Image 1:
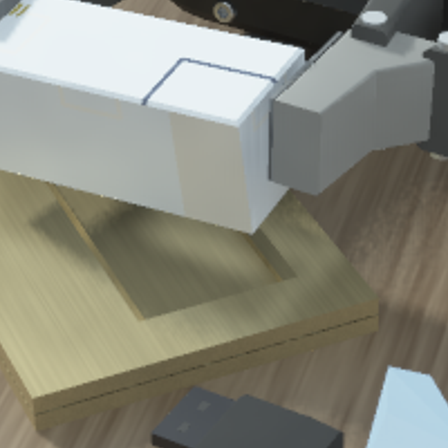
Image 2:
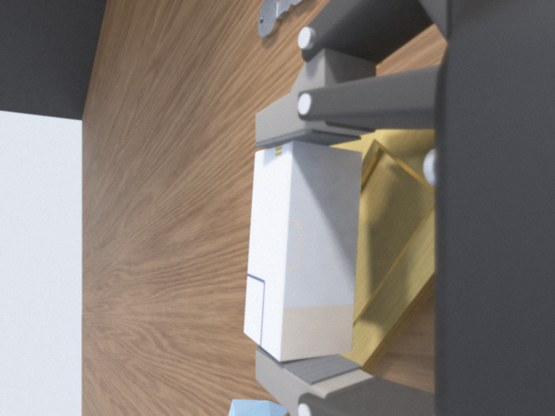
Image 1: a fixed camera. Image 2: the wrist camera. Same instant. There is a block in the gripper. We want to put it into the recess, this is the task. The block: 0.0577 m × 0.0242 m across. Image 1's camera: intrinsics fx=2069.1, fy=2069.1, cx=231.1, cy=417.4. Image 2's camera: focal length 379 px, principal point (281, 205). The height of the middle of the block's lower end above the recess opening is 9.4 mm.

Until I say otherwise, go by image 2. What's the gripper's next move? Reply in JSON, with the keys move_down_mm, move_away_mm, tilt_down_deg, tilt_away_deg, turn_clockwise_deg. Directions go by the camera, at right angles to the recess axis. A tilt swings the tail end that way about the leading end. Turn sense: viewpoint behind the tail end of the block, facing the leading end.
{"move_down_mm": 0.3, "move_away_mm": -0.1, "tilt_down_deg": 4, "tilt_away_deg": -5, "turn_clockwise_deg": 37}
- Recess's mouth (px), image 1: (151, 205)
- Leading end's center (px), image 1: (147, 163)
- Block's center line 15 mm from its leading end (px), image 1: (135, 96)
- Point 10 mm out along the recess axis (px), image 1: (148, 160)
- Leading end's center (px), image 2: (334, 247)
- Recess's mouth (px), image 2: (356, 246)
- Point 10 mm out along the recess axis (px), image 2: (333, 248)
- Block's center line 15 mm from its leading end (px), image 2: (293, 246)
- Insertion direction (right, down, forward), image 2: [0.85, 0.02, 0.53]
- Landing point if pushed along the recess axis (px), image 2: (356, 245)
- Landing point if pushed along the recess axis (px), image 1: (149, 205)
